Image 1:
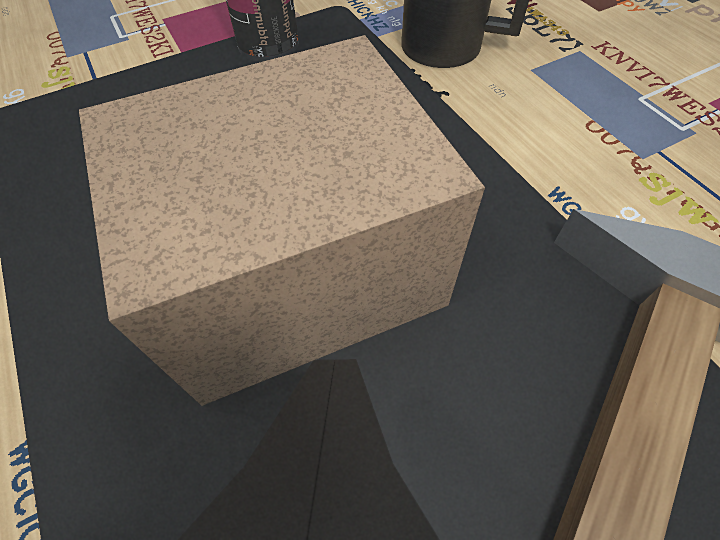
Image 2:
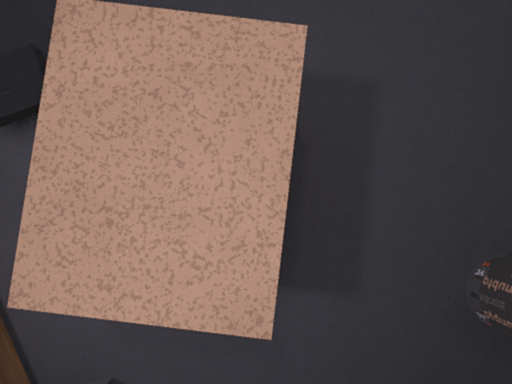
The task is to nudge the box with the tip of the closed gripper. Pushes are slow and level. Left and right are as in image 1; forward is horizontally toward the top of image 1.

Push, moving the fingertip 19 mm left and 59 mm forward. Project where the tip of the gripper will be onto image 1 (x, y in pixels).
(293, 235)

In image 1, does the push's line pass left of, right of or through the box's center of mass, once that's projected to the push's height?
Through it

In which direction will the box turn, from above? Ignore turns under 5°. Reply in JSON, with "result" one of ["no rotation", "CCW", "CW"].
{"result": "no rotation"}
